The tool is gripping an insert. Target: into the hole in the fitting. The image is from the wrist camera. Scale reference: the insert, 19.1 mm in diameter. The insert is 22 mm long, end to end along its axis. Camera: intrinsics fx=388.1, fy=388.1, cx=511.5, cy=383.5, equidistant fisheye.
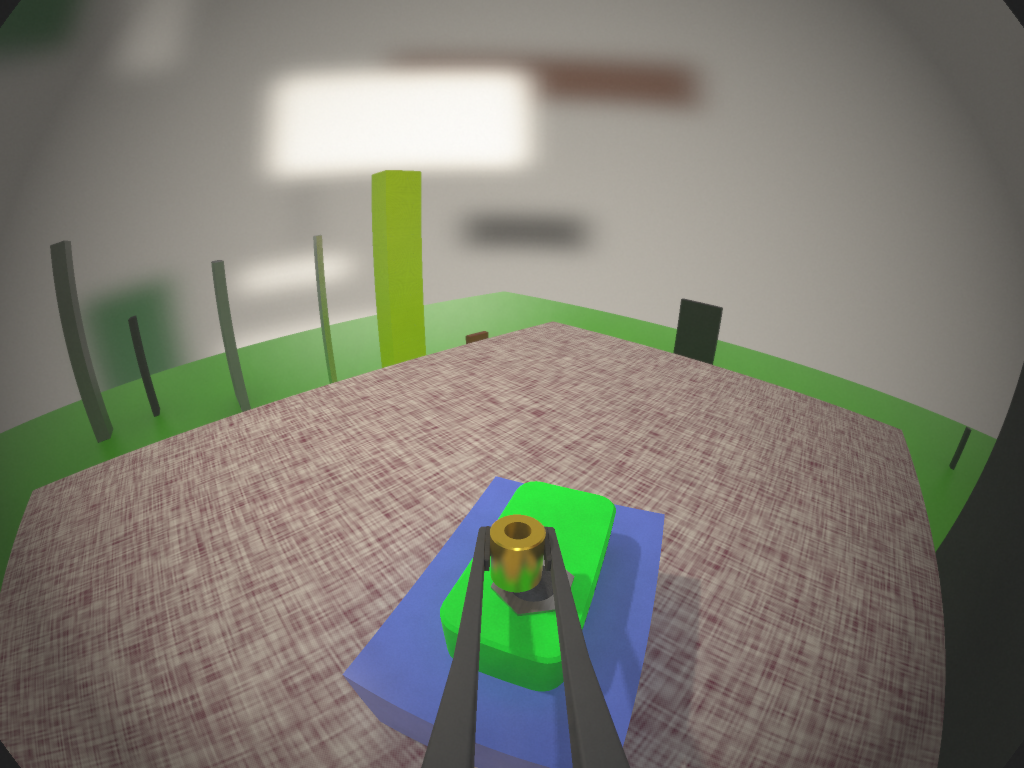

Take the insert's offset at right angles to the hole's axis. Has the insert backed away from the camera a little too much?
No
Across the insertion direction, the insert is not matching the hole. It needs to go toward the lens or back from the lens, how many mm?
Back from the lens, 2.6 mm.
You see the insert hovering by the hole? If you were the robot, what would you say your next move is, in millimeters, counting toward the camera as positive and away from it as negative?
-2.6 mm
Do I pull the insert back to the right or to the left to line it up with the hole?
right
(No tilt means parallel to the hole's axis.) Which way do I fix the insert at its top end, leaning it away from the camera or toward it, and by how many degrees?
Toward the camera, 4.5°
